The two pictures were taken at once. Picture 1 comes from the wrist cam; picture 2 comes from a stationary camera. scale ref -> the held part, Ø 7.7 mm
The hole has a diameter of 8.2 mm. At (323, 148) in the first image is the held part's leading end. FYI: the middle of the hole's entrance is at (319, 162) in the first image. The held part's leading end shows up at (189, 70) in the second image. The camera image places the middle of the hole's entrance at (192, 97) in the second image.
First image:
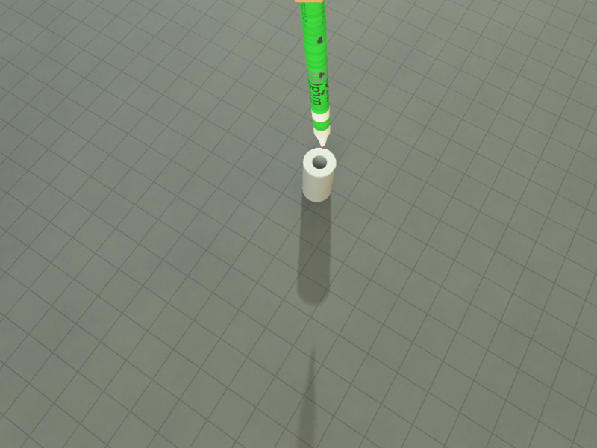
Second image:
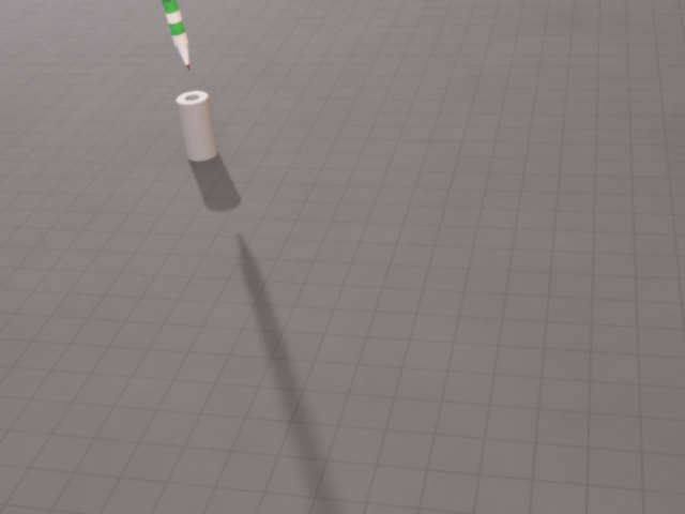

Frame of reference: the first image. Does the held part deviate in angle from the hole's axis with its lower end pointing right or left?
Right

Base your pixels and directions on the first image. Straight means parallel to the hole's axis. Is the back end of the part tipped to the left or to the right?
left
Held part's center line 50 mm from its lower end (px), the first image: (318, 83)
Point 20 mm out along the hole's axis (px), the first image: (321, 143)
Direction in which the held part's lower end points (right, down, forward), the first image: [0.10, 0.32, 0.94]
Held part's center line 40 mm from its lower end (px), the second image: (169, 2)
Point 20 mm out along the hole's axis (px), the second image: (186, 64)
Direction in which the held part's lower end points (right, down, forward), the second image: [0.18, 0.81, 0.56]
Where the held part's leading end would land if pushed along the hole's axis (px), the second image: (194, 97)
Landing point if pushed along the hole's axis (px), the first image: (321, 163)

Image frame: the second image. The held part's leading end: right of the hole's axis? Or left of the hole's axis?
Right

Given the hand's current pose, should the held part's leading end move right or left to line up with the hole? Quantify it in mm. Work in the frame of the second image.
Left, 1.1 mm
